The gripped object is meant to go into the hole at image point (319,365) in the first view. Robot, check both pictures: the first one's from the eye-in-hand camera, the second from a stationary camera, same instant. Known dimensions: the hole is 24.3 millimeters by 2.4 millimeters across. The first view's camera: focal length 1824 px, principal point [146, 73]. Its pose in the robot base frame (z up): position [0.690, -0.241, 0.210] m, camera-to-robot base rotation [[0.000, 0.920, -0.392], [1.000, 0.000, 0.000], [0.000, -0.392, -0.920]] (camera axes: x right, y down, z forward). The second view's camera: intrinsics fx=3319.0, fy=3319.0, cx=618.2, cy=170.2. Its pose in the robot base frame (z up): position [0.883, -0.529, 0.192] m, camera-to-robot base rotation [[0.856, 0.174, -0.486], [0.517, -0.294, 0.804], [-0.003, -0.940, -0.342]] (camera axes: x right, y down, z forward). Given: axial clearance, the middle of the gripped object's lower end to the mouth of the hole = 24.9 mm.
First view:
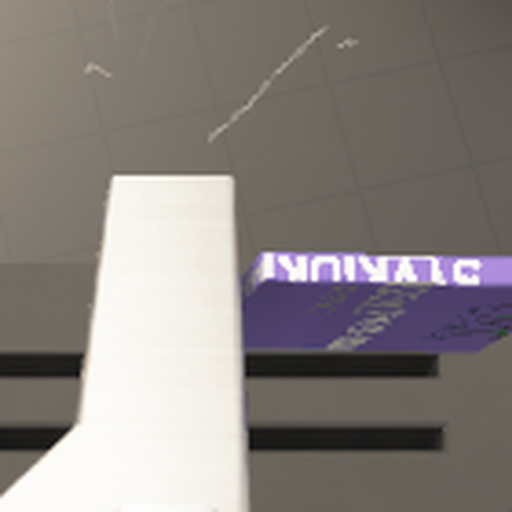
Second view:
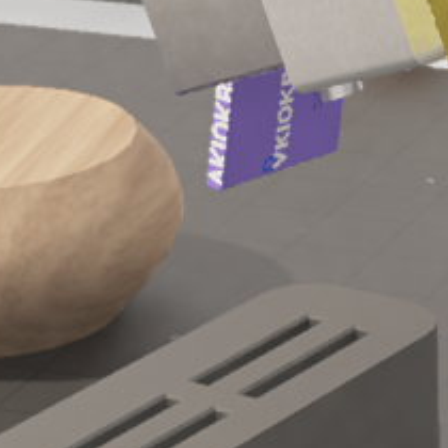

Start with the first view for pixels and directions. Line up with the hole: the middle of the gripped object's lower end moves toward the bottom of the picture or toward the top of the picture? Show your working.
Leading end at [340, 338], hole at [319, 365]
Gap along the axis ≈ 24.9 mm
Pushed straight in, it lands at [316, 402]
Its miss has a component of 36.8 px toward the bottom of the picture
Scale that way ≈ 9.78 px/mm
Offset = 36.8 / 9.78 = 3.8 mm
=> Up

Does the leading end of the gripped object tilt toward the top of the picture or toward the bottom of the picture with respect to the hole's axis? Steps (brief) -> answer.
Leading end at [340, 338]
30 mm back along its center line: [421, 275]
If it were straight, that would be at [380, 232]
The difference has a component of 42.1 px toward the bottom of the picture
At about 13.22 px/mm, that's 42.1 / 13.22 = 3.2 mm
Its rear end leans asin(3.2 / 30) = 6° that way, so its leading end points toward the top of the picture
=> Up

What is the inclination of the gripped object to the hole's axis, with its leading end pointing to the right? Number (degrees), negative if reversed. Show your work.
Leading end at [340, 338]
30 mm back along its center line: [421, 275]
If it were straight, that would be at [380, 232]
The difference has a component of 39.6 px to the right
At about 13.77 px/mm, that's 39.6 / 13.77 = 2.9 mm
Its rear end leans asin(2.9 / 30) = 6° that way, so its leading end points to the left
=> -6

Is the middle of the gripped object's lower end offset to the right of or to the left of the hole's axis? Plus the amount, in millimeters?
0.5 mm left
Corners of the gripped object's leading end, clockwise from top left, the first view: [204, 324], [473, 329], [474, 353], [205, 348]
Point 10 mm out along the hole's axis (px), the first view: [329, 340]
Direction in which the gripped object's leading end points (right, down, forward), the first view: [-0.10, 0.29, 0.95]
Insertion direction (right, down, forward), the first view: [0.00, 0.39, 0.92]
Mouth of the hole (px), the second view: [259, 348]
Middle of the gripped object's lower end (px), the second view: [273, 168]
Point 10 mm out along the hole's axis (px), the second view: [256, 275]
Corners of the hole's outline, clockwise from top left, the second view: [191, 380], [308, 315], [324, 318], [207, 384]
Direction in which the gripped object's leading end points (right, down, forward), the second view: [-0.14, 0.94, 0.31]
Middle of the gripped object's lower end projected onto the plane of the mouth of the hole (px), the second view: [280, 356]

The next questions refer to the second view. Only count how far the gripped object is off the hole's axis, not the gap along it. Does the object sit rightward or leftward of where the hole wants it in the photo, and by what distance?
Rightward, 2.7 mm

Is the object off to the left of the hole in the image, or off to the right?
It's off to the right.

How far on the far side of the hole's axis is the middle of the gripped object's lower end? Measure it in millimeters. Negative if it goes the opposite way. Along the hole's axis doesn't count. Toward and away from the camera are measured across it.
-2.7

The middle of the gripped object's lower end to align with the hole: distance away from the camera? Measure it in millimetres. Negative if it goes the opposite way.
2.7
